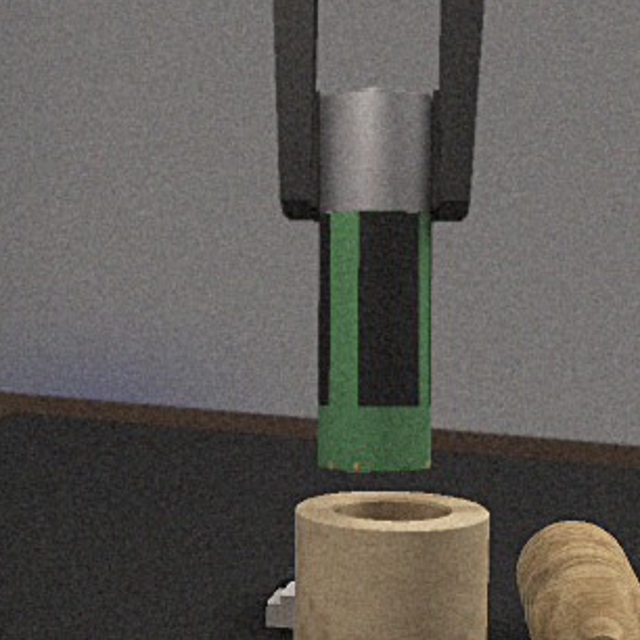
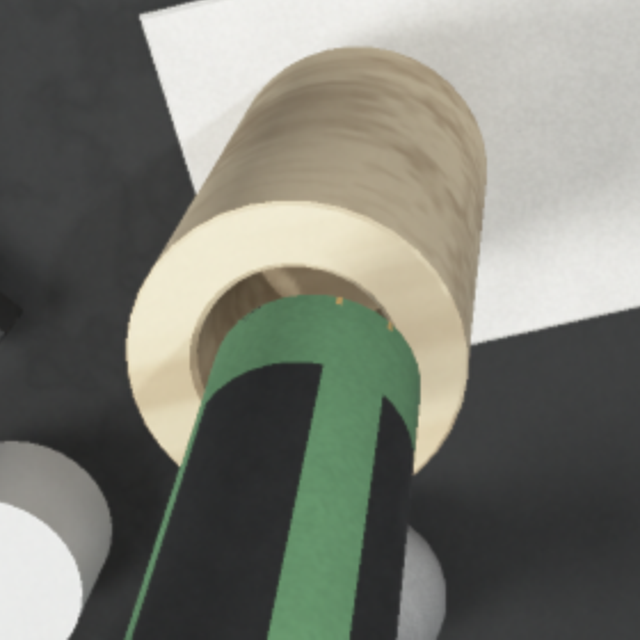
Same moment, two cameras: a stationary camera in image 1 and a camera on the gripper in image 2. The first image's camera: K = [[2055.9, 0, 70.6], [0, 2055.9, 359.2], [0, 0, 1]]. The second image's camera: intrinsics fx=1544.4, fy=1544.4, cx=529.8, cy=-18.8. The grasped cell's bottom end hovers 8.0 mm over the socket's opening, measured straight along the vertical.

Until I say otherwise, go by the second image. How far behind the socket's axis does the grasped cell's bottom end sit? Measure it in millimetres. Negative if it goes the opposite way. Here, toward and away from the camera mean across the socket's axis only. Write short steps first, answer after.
The second image: leading end at (317, 382), socket at (296, 362)
The first image: leading end at (373, 468), socket at (391, 509)
Let g be the gap along the axis, d the offset away from the second image's camera, and s the offset to the right in the second image
s ≈ 2.7 mm
In the second image it looks 1.3 mm out along the axis: 0.48 g + 0.88 d - 0.01 s = 1.3
In the first image it looks 7.5 mm out along the axis: 0.98 g + 0.19 d + 0.07 s = 7.5
Solving: g = 8.0 mm, d = -2.9 mm
Answer: -2.9
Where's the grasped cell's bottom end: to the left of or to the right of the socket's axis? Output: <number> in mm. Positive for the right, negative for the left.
2.7
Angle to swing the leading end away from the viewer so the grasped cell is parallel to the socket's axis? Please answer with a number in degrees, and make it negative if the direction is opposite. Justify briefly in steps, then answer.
If it were straight, the grasped cell would be seen about 29° from end-on
It's seen about 35° from end-on
Its back end leans 35 - 29 = 6° away from the viewer, so its leading end points toward the viewer
Answer: 6
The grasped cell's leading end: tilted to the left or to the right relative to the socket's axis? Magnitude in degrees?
left, 3 degrees
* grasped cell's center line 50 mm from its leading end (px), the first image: (375, 202)
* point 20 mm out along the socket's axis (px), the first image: (393, 404)
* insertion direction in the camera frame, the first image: [0.00, 0.99, 0.13]
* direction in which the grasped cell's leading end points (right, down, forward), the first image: [0.00, 1.00, 0.02]
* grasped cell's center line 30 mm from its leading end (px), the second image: (273, 595)
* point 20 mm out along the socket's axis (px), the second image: (263, 463)
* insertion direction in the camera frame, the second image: [0.01, -0.23, 0.97]
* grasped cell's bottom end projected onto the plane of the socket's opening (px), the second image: (328, 346)
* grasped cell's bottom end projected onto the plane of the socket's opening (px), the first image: (373, 510)
